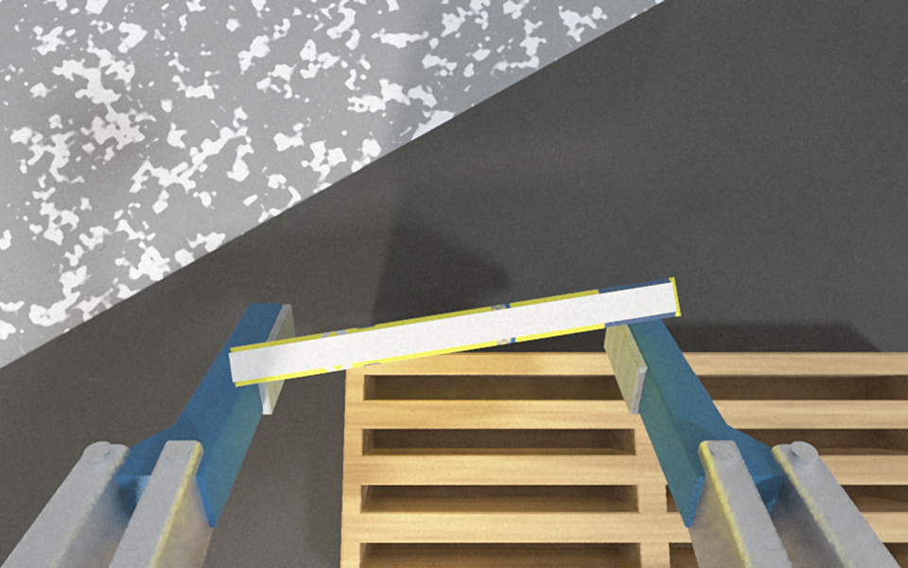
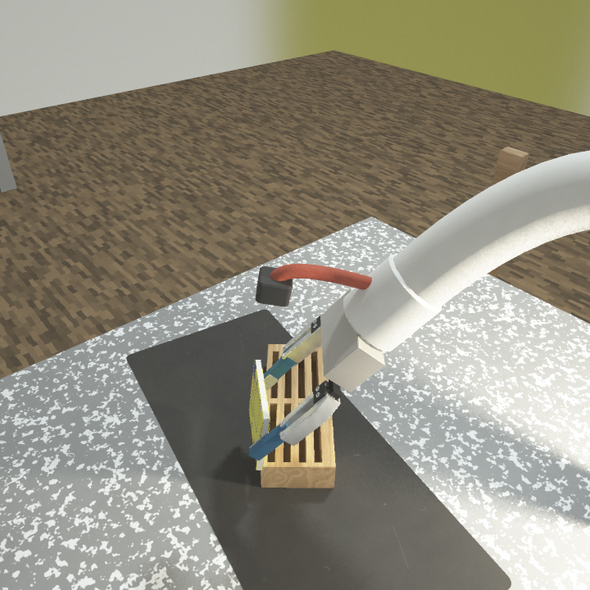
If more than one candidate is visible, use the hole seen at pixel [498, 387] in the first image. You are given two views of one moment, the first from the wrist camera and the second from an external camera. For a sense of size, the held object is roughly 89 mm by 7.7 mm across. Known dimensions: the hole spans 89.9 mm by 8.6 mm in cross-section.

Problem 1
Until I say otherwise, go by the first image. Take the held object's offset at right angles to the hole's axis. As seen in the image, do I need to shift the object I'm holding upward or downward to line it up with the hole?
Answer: downward
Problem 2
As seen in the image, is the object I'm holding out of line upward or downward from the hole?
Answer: upward
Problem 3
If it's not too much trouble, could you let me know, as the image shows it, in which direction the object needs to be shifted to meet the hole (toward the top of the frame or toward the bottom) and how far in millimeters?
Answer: Toward the bottom of the frame, 19 mm
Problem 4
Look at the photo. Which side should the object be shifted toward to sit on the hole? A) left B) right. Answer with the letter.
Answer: B
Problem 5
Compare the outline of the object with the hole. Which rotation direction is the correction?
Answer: Clockwise
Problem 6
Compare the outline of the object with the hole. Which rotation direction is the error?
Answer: Counterclockwise
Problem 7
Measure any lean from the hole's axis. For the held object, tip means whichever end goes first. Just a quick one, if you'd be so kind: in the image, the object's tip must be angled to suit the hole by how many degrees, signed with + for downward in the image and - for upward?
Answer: +7°
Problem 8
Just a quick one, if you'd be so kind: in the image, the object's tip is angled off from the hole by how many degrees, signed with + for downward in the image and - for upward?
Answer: -7°
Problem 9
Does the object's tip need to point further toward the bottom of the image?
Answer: Yes
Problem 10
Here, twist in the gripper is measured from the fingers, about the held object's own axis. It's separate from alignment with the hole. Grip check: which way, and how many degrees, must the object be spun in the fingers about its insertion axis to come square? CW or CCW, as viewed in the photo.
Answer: CW 9°
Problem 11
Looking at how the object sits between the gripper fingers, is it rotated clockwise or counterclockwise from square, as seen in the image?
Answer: Counterclockwise
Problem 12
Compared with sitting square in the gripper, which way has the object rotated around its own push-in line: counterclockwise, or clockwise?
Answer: It has rotated counterclockwise, by 9 degrees.
